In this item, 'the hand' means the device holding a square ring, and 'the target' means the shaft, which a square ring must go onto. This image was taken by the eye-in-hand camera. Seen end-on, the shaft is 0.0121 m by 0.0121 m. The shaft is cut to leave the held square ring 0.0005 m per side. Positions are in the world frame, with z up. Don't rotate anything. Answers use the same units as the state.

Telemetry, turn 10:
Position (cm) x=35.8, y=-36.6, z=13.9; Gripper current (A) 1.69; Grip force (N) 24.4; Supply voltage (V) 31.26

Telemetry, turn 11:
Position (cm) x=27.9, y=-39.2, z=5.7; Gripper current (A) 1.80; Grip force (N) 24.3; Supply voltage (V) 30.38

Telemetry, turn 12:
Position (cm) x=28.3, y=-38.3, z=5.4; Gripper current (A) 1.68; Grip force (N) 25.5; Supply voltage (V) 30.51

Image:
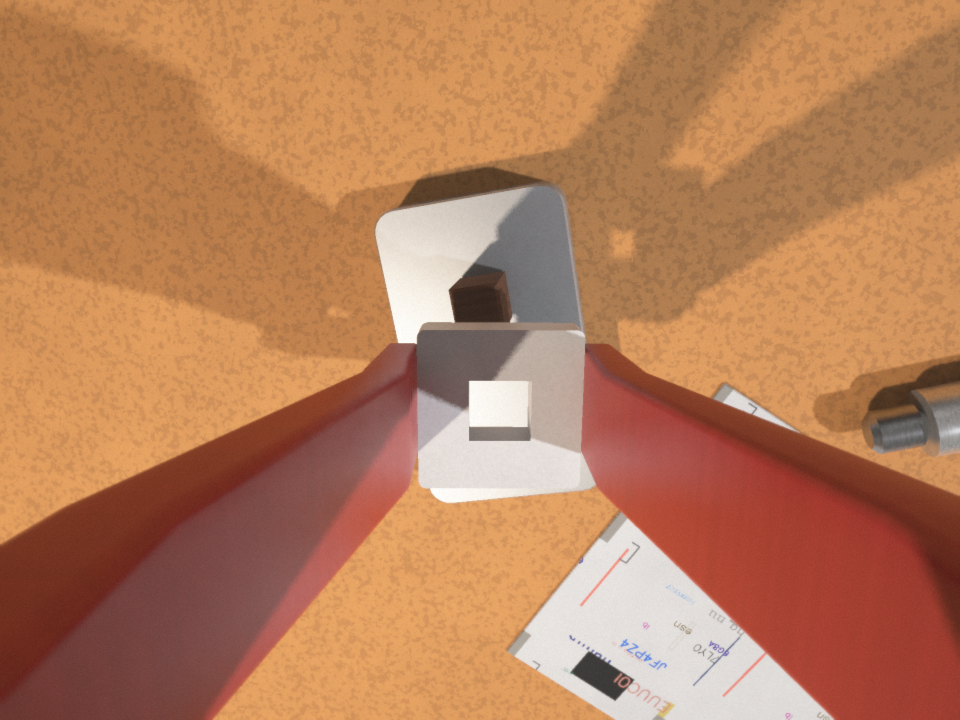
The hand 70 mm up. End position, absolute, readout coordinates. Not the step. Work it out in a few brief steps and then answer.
Now at x=28.3, y=-38.3, z=5.4
Move by x=0.0, y=0.0, z=7.0
x: 28.3 + 0.0 = 28.3
y: -38.3 + 0.0 = -38.3
z: 5.4 + 7.0 = 12.4
Answer: x=28.3, y=-38.3, z=12.4
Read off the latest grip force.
25.5 N
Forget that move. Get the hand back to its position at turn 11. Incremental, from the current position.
x=-0.4, y=-0.9, z=0.3
